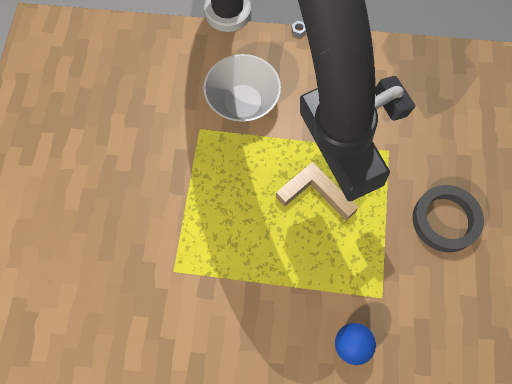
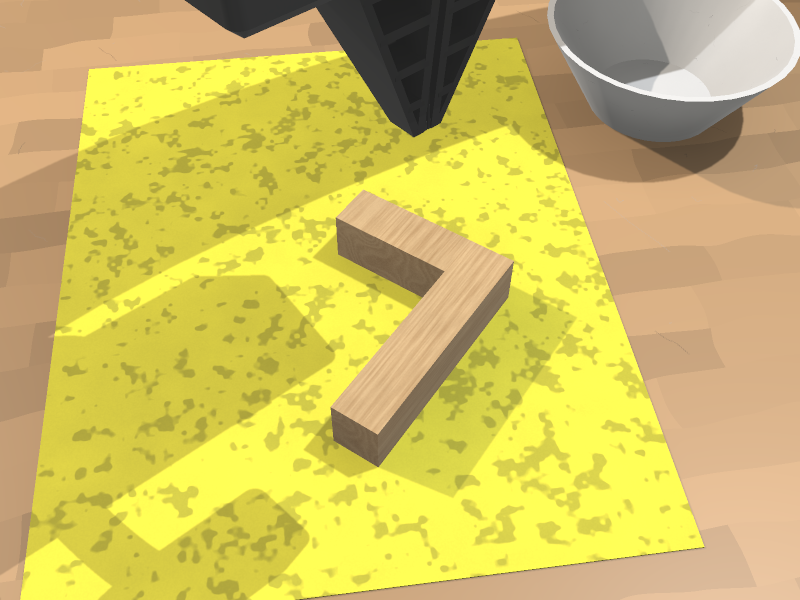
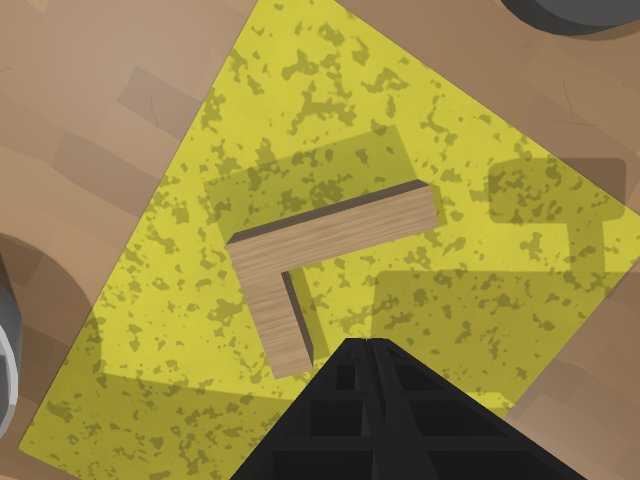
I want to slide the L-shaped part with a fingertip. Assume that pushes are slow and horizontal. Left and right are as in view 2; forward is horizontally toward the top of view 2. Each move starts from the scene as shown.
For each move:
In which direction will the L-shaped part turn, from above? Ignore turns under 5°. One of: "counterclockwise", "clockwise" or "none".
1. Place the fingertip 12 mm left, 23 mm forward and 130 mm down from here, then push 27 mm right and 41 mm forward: clockwise
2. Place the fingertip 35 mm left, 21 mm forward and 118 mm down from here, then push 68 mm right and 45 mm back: counterclockwise
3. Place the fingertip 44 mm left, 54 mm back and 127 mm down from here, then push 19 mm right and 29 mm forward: none
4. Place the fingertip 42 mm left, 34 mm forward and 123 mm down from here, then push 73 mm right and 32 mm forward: clockwise
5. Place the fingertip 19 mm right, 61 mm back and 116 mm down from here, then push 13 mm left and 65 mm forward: clockwise
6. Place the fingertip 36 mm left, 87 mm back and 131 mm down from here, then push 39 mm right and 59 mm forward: counterclockwise
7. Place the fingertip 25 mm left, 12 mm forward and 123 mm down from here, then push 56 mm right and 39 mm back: counterclockwise
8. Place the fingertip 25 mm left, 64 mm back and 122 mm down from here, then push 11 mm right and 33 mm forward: none
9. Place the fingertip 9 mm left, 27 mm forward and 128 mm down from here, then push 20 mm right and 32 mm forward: clockwise
